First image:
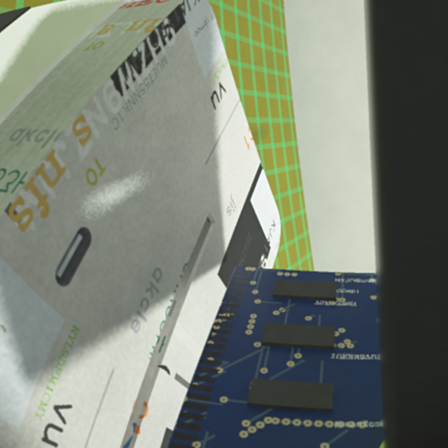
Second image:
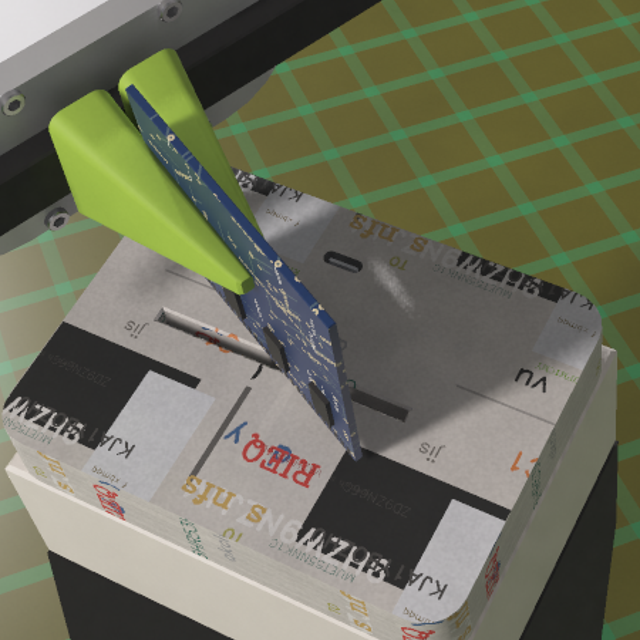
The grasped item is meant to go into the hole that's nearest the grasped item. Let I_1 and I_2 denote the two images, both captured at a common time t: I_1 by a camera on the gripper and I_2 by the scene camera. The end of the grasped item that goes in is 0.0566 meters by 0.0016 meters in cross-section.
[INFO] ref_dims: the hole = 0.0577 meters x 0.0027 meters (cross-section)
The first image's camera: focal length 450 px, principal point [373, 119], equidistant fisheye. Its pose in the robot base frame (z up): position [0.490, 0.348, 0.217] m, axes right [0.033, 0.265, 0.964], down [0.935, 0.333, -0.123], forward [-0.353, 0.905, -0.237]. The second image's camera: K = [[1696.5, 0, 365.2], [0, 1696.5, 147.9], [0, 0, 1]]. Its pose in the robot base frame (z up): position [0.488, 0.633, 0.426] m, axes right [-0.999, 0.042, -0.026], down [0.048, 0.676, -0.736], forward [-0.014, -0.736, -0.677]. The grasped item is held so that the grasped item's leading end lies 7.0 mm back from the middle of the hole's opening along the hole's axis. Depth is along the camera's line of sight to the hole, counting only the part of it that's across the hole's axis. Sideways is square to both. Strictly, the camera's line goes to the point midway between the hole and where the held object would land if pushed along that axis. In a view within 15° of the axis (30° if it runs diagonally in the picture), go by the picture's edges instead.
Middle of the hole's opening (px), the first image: [161, 346]
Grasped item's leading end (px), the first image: [201, 357]
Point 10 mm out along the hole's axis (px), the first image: [211, 358]
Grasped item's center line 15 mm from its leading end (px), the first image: [288, 366]
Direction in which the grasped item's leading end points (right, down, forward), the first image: [-1.00, -0.04, -0.06]
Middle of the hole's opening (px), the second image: [279, 362]
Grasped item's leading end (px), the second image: [271, 352]
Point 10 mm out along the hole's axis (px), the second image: [272, 336]
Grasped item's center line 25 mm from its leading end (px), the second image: [256, 303]
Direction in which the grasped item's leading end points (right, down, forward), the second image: [0.06, 0.47, 0.88]
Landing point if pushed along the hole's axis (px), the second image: [276, 371]
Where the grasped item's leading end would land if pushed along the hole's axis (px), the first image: [167, 349]
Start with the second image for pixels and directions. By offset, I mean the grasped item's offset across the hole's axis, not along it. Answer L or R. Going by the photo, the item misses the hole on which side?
L
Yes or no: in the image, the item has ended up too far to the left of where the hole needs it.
Yes
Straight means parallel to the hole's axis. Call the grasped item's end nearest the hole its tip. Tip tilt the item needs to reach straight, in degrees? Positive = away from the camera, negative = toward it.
-11°
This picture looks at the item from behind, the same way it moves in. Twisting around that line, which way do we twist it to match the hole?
Counterclockwise.
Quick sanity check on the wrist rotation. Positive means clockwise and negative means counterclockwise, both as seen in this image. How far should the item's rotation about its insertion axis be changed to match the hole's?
-25°
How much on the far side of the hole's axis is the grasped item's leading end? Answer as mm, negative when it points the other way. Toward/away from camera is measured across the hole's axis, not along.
-1.7
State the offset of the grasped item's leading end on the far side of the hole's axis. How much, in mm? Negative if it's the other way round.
-1.7
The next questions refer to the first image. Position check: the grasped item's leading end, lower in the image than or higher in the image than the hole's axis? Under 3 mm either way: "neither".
neither
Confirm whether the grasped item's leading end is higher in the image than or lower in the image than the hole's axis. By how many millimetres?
Lower, 0.2 mm
